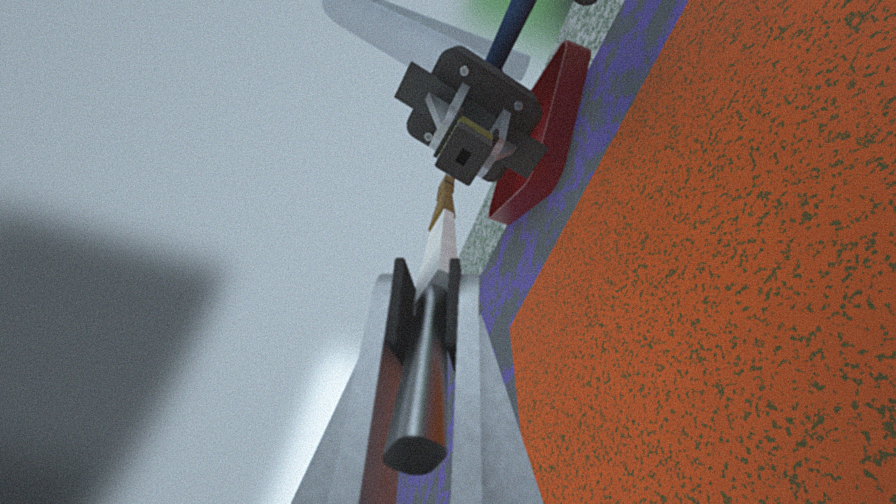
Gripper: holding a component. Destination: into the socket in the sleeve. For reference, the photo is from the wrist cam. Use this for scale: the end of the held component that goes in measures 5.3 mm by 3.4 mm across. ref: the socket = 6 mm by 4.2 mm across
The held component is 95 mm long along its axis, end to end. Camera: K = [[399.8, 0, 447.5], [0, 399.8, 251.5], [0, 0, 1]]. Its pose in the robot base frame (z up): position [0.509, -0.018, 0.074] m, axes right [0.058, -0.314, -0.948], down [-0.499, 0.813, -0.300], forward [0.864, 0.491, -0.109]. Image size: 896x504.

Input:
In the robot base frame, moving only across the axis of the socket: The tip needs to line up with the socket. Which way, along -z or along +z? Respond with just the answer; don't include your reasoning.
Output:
-z
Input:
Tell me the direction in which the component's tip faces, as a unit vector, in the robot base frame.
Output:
[1.00, -0.04, 0.03]
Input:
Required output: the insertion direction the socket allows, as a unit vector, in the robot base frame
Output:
[1.00, 0.00, -0.05]
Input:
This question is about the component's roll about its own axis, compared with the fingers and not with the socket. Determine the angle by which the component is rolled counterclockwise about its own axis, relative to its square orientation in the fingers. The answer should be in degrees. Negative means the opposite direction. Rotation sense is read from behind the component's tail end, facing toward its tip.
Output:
-31
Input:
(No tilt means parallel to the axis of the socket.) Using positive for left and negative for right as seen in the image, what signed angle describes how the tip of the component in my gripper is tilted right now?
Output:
4°
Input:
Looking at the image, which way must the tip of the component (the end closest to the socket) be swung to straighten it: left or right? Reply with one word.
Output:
right
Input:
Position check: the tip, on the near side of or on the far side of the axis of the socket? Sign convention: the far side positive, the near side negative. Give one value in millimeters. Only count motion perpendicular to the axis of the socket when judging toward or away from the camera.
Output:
1.2
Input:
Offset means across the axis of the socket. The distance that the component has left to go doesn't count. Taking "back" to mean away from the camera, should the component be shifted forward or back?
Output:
forward
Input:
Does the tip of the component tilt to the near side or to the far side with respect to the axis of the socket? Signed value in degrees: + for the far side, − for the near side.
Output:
-2
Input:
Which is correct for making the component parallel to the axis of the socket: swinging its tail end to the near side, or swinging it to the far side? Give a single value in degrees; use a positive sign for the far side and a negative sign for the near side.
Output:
-2
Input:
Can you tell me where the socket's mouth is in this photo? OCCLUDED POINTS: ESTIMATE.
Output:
(463, 157)
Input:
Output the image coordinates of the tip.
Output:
(446, 181)
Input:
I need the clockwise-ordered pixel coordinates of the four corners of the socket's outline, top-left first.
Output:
(462, 148), (471, 153), (463, 166), (454, 160)
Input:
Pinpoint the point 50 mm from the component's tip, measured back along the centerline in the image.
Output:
(436, 266)
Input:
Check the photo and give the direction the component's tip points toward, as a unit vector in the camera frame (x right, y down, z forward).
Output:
[0.04, -0.54, 0.84]
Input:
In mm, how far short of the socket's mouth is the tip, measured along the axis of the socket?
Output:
29.1 mm
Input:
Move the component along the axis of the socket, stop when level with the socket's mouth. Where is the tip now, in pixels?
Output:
(454, 157)
